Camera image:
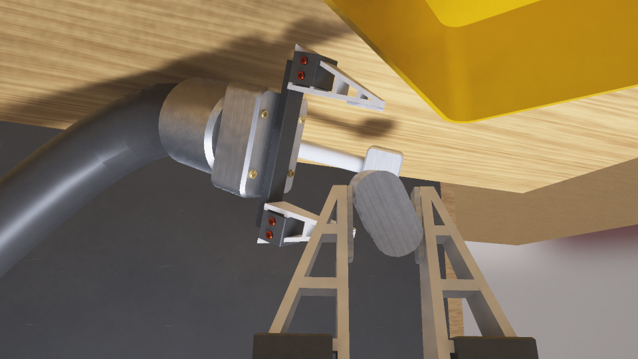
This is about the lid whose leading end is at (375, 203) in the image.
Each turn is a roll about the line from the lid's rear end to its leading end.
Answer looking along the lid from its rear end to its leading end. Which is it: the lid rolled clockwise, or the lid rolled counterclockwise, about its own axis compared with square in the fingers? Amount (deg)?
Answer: 26° counterclockwise
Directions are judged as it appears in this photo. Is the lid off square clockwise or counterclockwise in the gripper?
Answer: Counterclockwise
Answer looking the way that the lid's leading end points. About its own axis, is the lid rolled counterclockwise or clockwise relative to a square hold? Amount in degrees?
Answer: 26° counterclockwise
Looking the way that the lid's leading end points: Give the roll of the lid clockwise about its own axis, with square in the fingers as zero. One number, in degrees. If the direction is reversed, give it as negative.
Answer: -26
